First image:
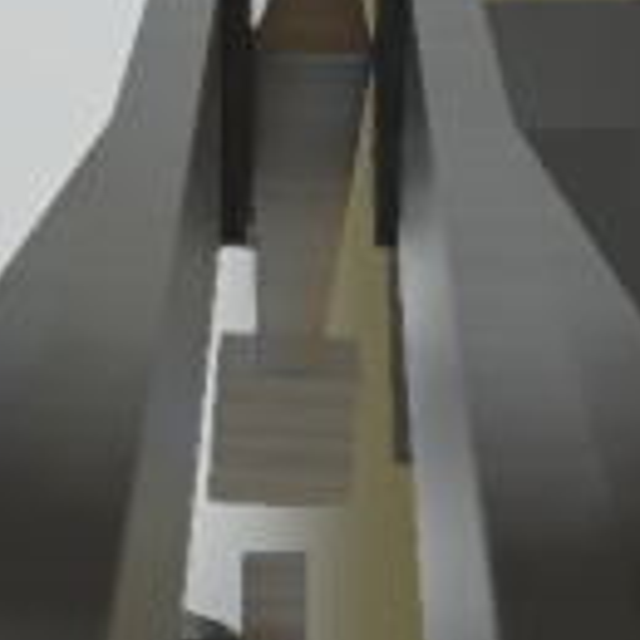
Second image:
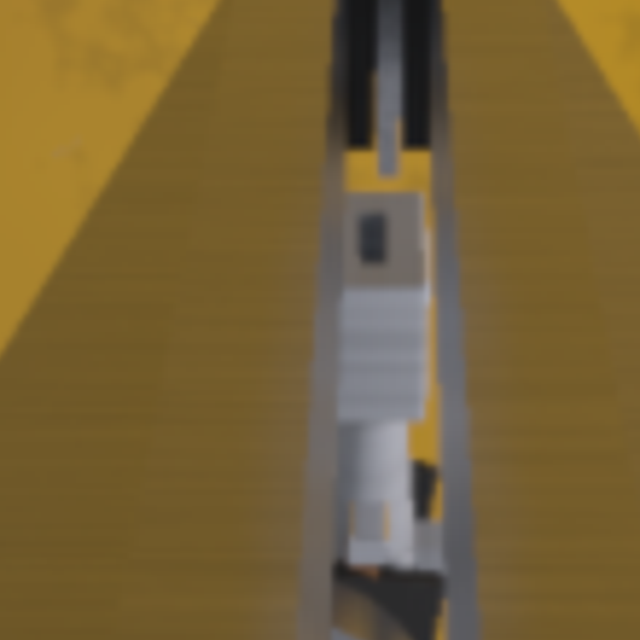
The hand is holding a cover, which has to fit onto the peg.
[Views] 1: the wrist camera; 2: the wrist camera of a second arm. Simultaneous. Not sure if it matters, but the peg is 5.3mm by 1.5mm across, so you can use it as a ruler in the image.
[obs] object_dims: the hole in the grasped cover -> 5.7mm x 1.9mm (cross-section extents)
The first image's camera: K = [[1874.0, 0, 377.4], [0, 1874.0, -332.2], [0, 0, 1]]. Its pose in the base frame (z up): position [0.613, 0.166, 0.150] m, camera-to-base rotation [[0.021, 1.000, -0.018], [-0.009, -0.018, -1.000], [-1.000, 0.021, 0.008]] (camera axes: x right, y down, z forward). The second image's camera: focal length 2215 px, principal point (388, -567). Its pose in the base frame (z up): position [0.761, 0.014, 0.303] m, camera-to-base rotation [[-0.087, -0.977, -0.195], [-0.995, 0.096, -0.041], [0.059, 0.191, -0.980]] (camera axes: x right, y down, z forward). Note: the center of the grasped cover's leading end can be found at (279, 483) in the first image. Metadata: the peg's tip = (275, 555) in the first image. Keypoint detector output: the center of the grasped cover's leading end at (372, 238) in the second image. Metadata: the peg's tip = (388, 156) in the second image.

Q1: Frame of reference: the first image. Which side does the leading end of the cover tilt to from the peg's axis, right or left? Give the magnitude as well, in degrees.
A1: Left, 3°

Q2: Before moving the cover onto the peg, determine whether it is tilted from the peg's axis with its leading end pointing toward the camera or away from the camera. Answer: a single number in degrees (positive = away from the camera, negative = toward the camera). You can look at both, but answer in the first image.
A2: 1
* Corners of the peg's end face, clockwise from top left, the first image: (242, 550), (308, 550), (307, 560), (242, 560)
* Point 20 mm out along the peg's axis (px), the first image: (278, 314)
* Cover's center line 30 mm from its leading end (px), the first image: (306, 119)
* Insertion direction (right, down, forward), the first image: [-0.02, 1.00, 0.07]
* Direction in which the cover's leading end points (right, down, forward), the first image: [-0.07, 0.99, 0.08]
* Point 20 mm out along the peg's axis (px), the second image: (387, 406)
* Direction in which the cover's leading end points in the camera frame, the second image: [0.02, -0.96, -0.28]
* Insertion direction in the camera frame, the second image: [0.00, -0.97, -0.23]
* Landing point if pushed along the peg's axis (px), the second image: (372, 154)
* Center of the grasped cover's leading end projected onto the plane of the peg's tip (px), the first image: (278, 562)
